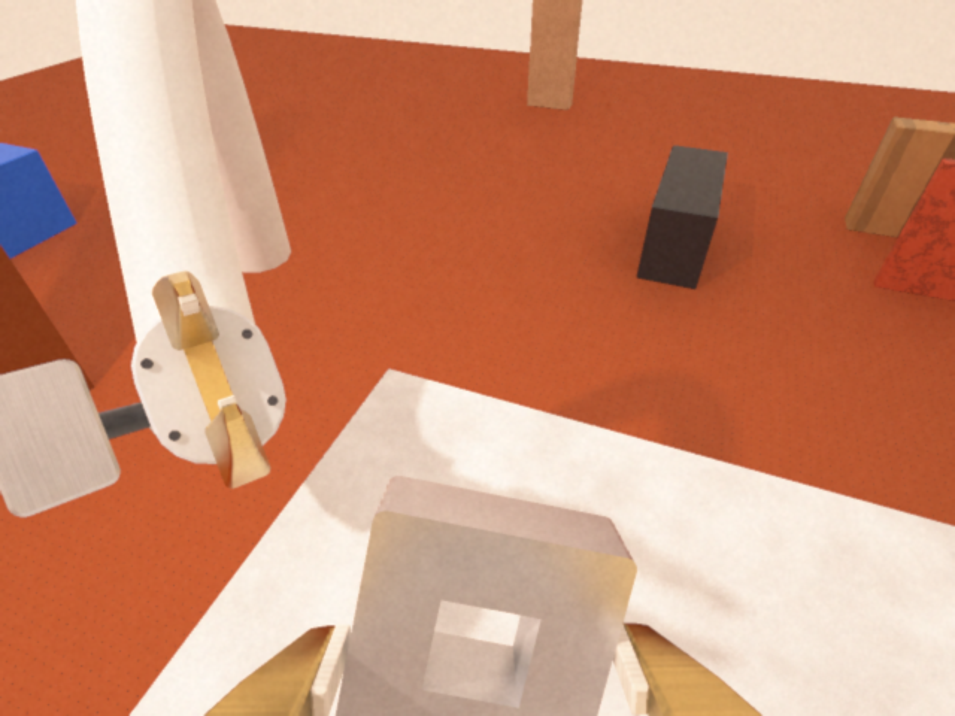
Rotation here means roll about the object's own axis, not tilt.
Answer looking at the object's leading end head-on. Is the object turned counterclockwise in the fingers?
Yes

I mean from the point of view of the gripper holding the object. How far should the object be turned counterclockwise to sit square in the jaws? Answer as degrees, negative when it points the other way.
+12

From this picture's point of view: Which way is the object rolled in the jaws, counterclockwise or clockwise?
Clockwise

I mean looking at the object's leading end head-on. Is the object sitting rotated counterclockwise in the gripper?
Yes
